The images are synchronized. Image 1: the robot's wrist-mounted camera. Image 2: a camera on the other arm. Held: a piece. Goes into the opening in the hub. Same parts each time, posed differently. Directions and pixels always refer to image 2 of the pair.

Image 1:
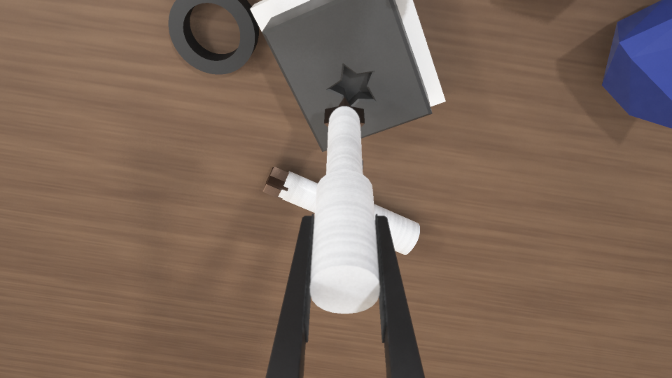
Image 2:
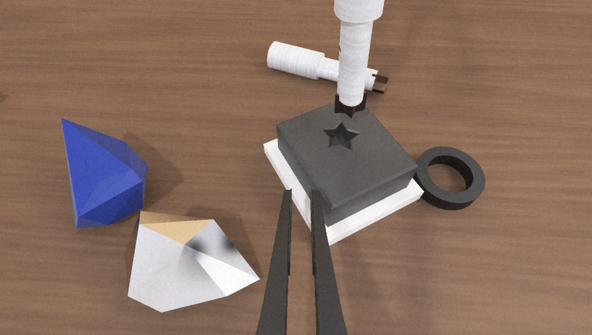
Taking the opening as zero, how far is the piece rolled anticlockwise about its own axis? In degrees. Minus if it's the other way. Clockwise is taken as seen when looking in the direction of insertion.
-23
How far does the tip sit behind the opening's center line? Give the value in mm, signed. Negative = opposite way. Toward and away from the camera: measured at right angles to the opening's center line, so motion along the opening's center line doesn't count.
5.9
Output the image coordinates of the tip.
(348, 108)
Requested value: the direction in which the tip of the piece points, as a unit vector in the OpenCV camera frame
[0.06, 0.61, 0.79]
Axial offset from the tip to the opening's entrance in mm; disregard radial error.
17.1 mm

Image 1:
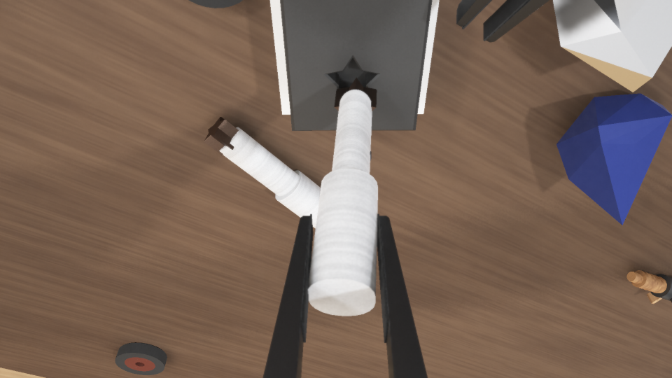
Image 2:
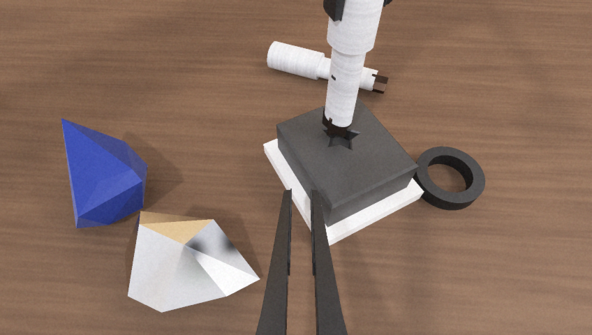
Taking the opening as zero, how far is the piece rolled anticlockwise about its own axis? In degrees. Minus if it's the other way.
2
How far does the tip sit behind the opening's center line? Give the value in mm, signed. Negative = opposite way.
1.3
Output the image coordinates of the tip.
(336, 128)
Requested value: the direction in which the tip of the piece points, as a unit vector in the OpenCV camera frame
[-0.02, 0.62, 0.79]
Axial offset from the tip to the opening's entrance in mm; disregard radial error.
4.2 mm

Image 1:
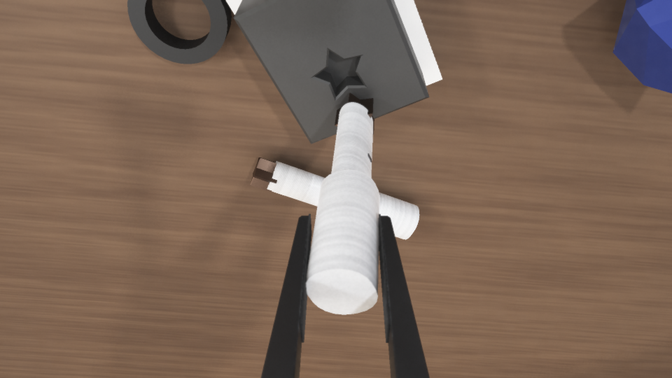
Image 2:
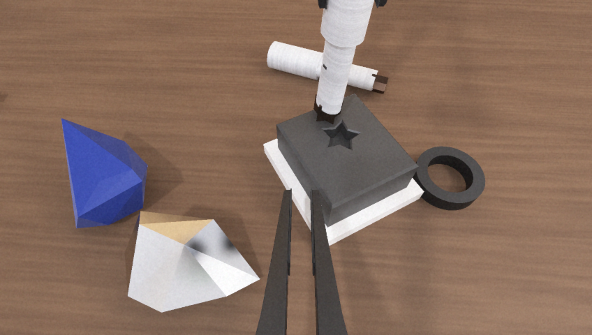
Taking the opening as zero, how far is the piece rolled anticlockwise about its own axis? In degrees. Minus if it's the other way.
-3
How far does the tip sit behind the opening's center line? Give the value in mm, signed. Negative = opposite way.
13.8
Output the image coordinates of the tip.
(326, 115)
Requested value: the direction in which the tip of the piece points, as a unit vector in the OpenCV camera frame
[-0.06, 0.57, 0.82]
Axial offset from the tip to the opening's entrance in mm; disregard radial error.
0.8 mm

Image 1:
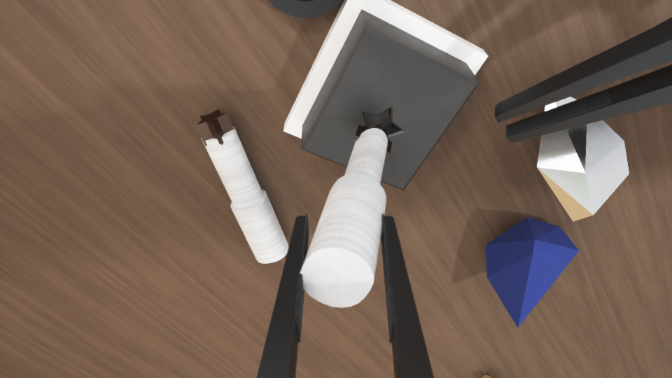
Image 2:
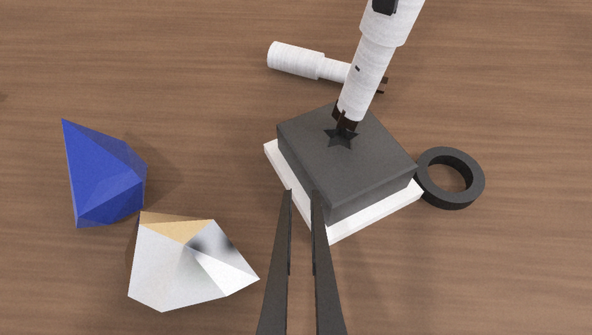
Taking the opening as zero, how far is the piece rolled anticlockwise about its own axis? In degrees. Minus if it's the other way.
1
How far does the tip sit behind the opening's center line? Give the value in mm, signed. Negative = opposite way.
3.4
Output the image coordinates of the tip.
(345, 122)
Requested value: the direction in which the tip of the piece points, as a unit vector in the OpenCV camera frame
[-0.19, 0.61, 0.77]
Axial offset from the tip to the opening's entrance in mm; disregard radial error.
8.2 mm

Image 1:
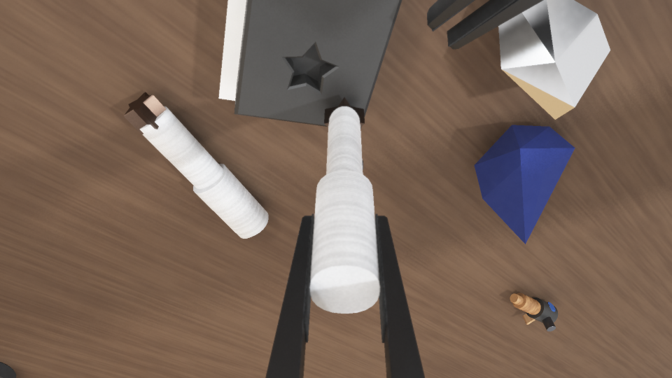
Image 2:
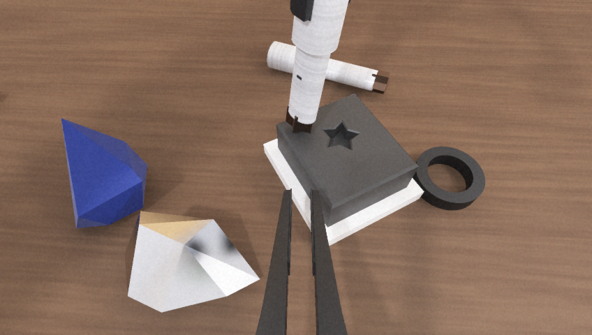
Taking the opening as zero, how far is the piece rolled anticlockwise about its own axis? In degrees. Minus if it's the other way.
14
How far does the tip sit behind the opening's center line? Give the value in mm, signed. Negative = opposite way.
2.7
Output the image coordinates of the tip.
(300, 125)
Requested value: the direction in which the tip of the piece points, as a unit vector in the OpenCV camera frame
[-0.11, 0.59, 0.80]
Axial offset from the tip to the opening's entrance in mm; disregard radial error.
2.9 mm

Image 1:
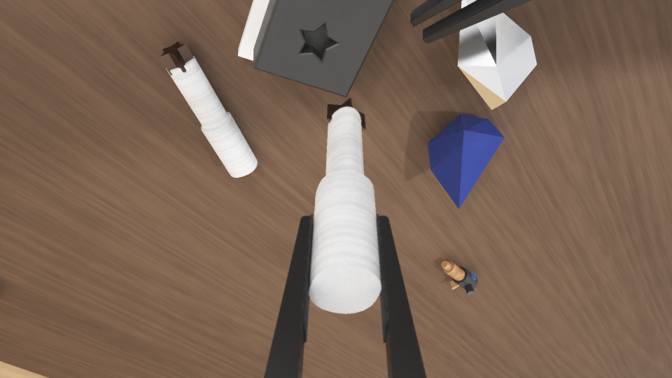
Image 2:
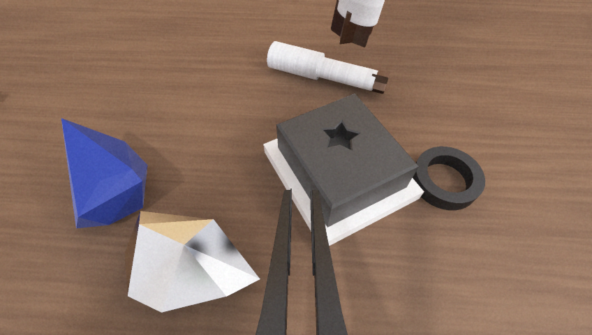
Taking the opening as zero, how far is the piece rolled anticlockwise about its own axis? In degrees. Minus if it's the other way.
6
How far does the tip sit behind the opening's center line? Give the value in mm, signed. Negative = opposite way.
-5.0
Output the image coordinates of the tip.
(351, 36)
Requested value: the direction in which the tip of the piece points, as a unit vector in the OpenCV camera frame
[-0.11, 0.59, 0.80]
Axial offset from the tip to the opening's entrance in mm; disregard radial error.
68.8 mm
